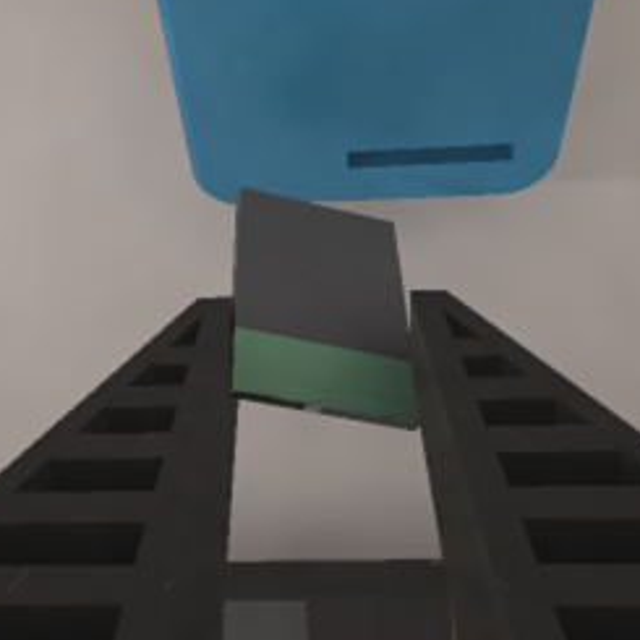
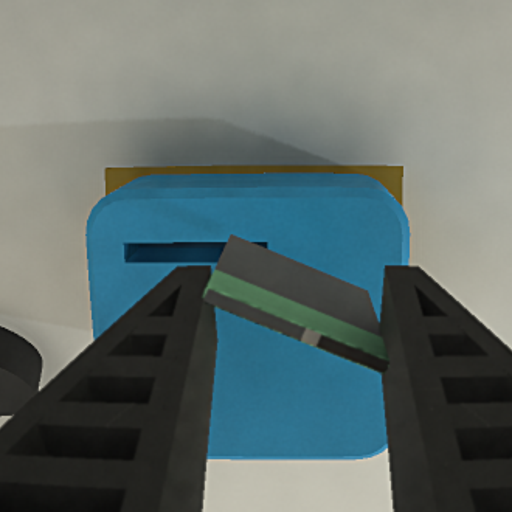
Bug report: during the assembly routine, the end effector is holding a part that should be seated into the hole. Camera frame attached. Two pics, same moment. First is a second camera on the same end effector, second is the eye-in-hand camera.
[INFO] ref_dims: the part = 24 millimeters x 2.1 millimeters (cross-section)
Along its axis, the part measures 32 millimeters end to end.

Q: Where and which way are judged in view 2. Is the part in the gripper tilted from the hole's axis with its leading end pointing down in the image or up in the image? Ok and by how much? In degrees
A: 0 degrees
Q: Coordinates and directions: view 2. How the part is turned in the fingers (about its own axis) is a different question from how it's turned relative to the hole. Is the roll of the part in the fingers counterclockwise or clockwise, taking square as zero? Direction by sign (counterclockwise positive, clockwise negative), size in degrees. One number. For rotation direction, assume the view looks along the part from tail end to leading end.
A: -23
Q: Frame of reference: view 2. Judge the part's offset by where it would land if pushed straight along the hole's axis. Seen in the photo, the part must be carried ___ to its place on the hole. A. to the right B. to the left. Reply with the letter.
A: B
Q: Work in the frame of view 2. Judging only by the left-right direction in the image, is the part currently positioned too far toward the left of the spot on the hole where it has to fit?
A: No
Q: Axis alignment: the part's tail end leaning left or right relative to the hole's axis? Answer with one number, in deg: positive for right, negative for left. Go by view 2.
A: 0
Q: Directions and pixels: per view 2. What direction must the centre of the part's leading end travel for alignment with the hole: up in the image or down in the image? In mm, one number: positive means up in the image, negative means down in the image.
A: 0.4
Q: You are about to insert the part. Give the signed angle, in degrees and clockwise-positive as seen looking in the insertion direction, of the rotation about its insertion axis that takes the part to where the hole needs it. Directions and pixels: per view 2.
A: -23°
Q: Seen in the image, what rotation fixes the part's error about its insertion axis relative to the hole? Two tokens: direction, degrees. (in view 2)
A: anticlockwise 23
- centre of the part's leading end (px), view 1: [316, 208]
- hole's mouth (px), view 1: [429, 156]
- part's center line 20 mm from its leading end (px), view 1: [322, 324]
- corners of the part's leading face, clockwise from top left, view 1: [240, 185], [393, 221], [387, 229], [236, 194]
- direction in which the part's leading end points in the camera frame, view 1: [0.03, -0.68, 0.74]
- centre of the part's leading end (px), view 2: [297, 268]
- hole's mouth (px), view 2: [194, 252]
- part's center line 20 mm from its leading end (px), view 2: [297, 303]
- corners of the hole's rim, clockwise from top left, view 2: [123, 242], [267, 241], [267, 262], [124, 263]
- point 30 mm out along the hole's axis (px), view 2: [165, 300]
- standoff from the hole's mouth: 10.0 mm
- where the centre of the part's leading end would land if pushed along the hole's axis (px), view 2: [297, 254]
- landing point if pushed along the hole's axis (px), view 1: [313, 160]
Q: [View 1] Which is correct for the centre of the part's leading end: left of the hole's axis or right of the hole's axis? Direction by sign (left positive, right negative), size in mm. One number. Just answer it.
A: 17.9
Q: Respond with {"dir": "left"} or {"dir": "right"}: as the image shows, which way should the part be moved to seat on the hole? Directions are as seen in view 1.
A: {"dir": "right"}
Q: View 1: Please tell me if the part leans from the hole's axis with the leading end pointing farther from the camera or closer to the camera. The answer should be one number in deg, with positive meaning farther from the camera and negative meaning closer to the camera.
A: 0
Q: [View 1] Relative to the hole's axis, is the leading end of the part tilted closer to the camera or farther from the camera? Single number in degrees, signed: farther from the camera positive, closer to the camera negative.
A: 0
